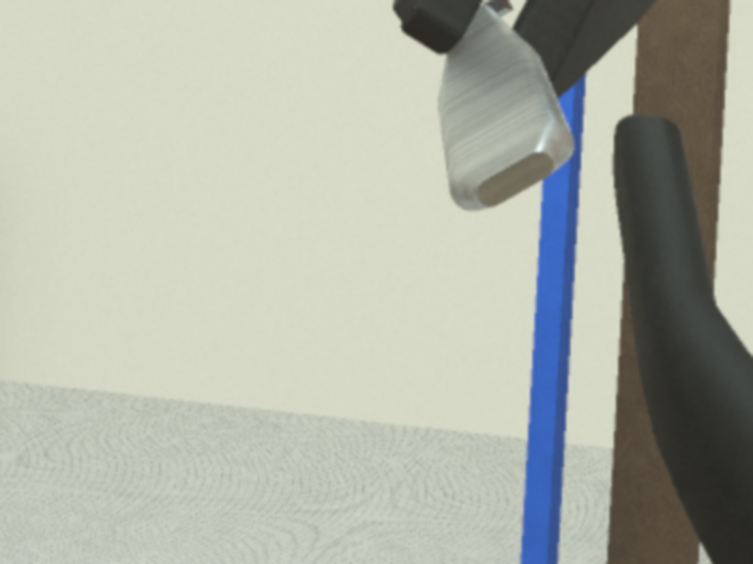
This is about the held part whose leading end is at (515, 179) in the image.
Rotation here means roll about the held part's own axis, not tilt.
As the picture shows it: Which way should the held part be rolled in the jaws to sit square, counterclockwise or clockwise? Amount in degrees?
27.0° counterclockwise
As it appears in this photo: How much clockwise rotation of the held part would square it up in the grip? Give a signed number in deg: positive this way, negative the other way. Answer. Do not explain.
-27.0
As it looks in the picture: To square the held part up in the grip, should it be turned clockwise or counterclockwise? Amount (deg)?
27.0° counterclockwise
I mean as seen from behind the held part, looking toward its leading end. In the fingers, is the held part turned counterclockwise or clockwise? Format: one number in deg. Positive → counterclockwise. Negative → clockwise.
27.0
